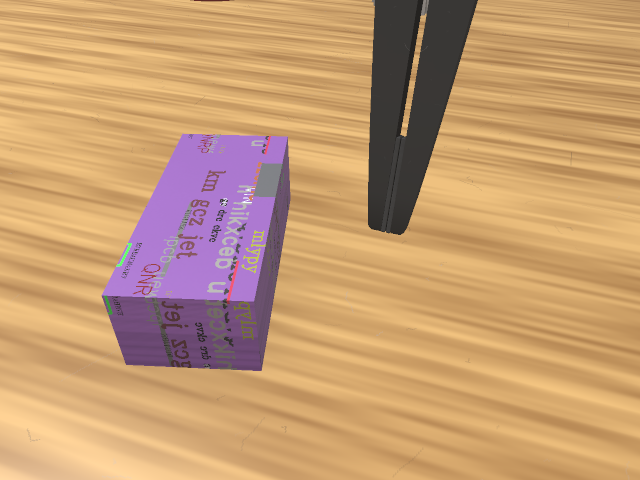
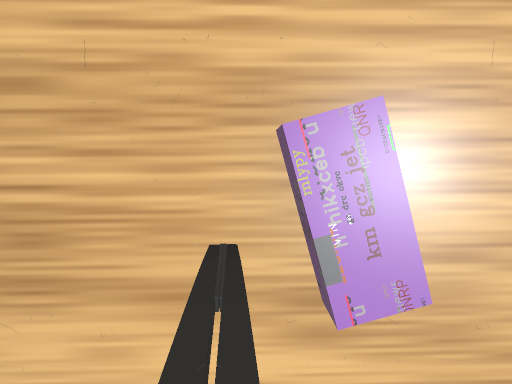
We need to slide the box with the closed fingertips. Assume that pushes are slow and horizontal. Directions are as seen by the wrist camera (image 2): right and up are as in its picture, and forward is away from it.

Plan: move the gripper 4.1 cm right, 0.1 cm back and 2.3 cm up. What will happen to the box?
It slides, and turns clockwise by about 15° (seen from above).
